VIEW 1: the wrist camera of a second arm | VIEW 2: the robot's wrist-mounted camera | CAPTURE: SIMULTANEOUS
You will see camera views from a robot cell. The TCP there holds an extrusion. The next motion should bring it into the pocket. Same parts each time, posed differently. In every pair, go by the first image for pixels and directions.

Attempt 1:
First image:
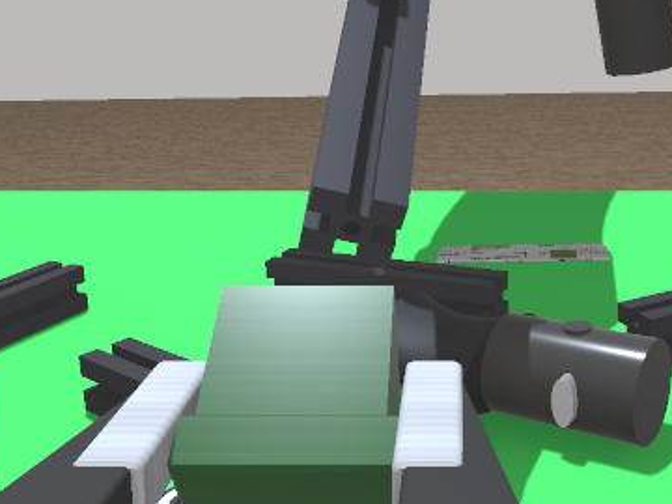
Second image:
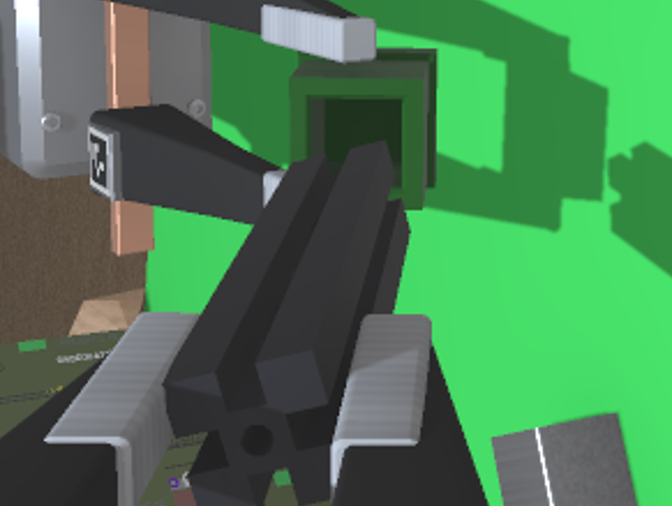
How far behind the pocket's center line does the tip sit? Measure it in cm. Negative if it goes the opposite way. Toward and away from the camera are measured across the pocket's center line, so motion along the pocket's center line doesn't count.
0.08

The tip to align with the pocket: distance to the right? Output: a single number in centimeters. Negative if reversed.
-0.35

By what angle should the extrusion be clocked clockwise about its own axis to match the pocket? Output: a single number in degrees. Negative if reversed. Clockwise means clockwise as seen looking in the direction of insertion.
15

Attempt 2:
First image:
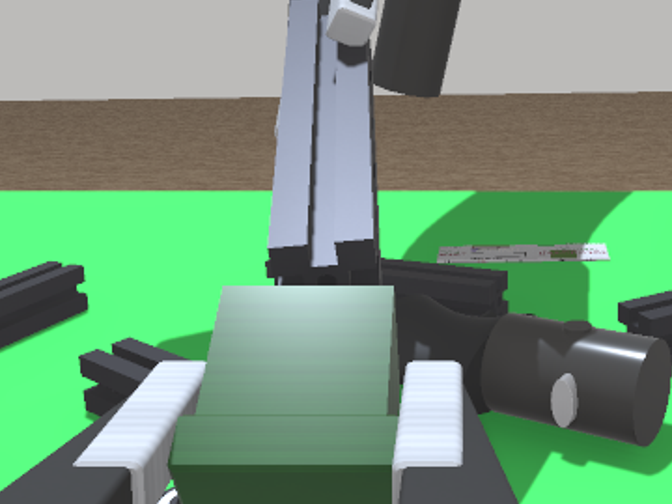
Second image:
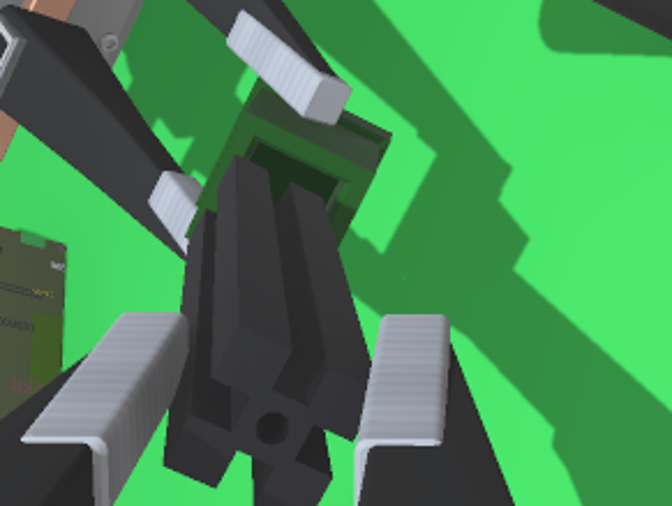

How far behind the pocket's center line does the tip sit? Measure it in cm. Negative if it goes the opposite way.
-0.27

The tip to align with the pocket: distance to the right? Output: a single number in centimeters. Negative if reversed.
-0.06

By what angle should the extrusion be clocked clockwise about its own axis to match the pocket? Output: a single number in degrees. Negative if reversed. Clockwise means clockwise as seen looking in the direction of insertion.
-3

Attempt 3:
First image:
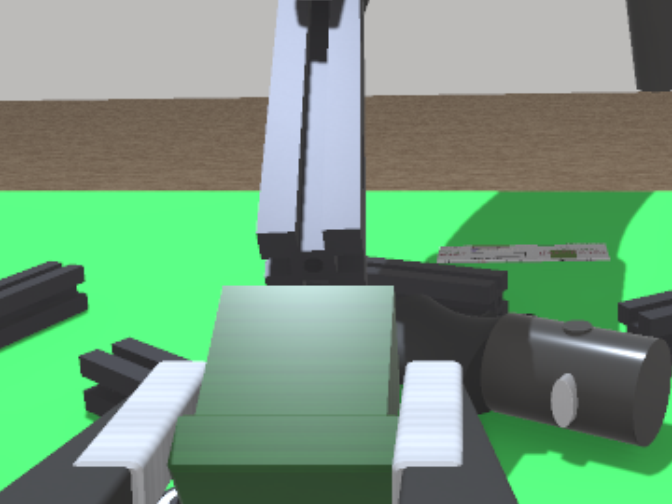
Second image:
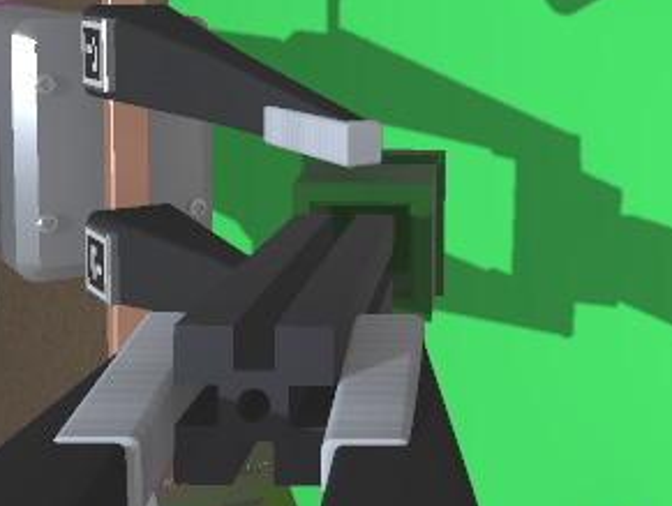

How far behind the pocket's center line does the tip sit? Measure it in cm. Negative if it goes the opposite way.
-0.14

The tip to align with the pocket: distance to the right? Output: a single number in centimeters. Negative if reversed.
0.17

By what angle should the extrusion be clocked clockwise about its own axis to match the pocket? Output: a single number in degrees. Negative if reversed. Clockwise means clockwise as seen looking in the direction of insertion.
0

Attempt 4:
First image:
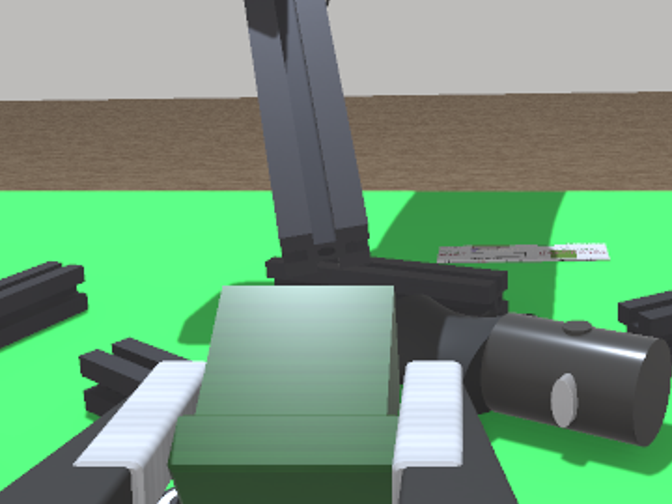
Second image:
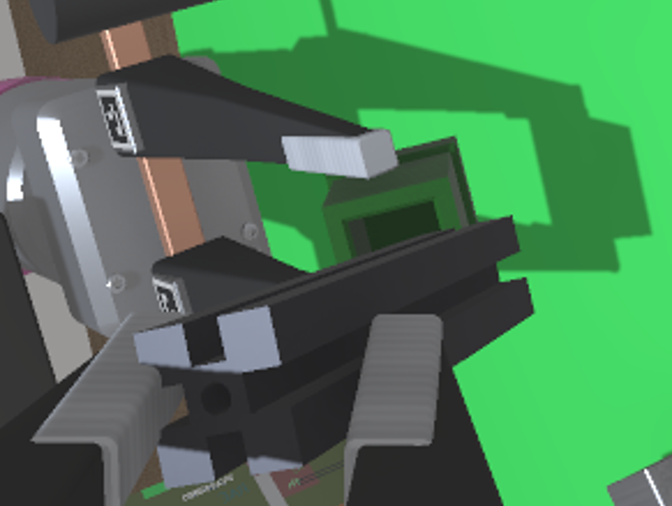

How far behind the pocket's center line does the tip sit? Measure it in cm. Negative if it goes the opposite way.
1.44

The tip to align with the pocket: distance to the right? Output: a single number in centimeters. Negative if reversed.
0.00

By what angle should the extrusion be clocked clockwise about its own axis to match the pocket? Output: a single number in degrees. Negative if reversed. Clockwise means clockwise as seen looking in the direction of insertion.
1

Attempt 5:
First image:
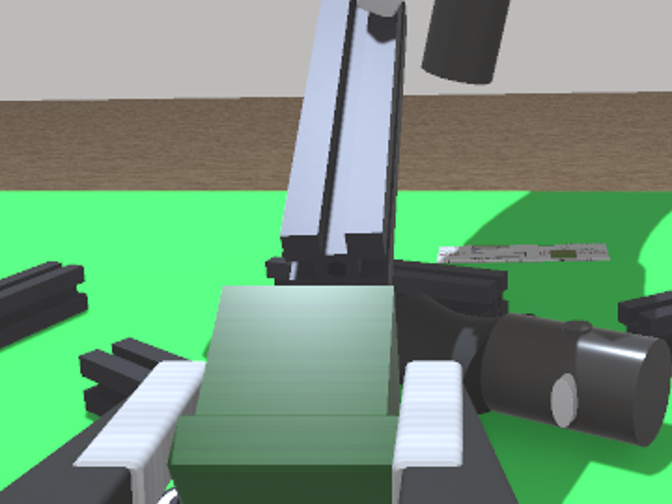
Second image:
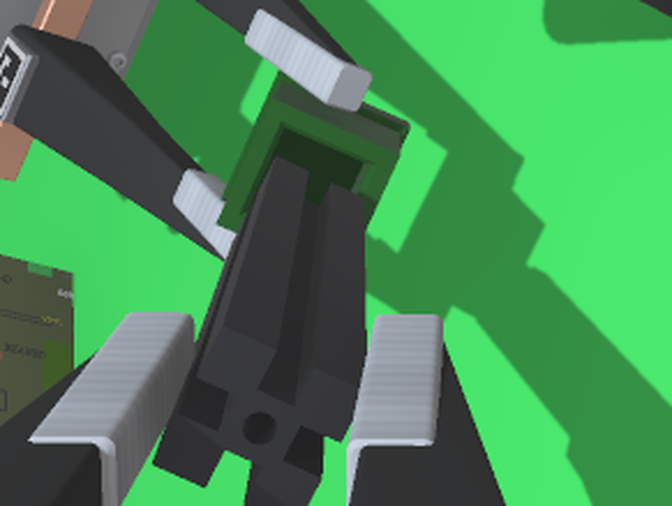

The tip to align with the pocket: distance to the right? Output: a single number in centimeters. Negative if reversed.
-0.19

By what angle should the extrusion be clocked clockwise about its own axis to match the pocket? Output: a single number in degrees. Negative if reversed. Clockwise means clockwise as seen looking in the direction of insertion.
-3

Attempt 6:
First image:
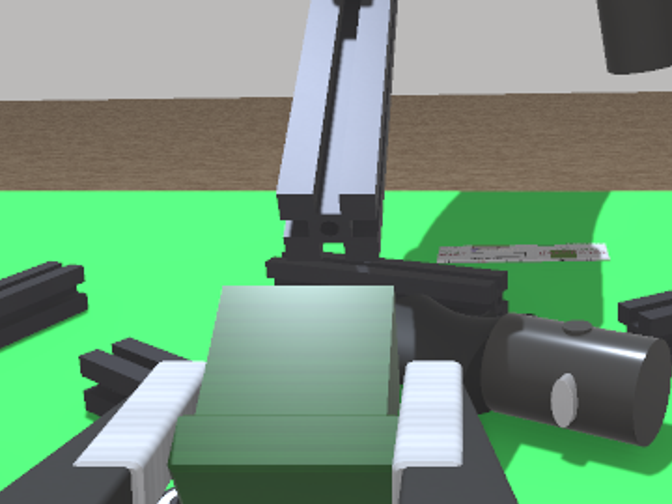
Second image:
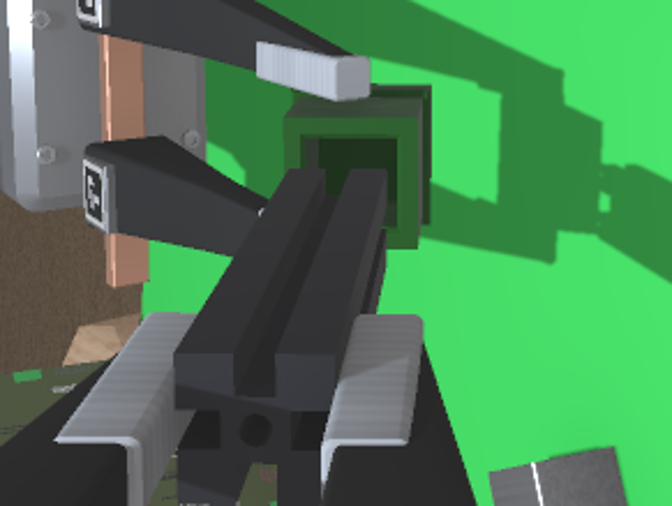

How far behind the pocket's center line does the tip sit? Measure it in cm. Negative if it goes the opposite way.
0.00

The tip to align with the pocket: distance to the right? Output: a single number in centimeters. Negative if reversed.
0.00

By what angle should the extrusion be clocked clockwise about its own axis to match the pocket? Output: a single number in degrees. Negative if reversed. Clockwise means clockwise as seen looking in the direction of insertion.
0
